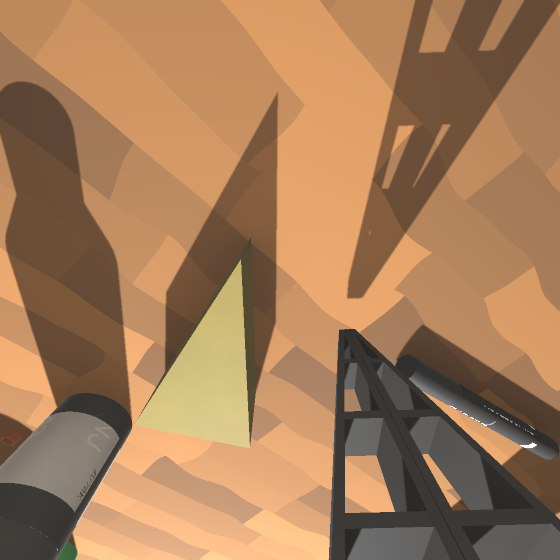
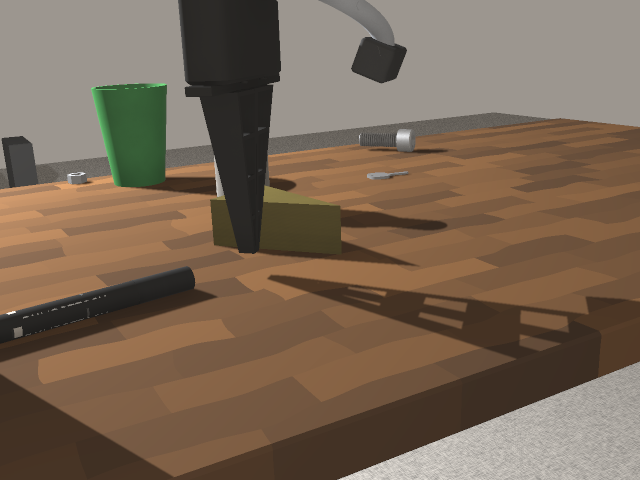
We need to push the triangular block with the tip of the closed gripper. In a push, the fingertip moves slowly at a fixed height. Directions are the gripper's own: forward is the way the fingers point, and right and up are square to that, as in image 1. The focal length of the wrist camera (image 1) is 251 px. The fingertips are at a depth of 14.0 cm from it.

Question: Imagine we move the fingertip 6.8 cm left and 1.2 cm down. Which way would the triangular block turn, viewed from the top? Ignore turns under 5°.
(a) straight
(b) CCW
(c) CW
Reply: a

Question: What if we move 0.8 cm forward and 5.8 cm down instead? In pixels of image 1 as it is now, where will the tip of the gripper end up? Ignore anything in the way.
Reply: [337, 403]
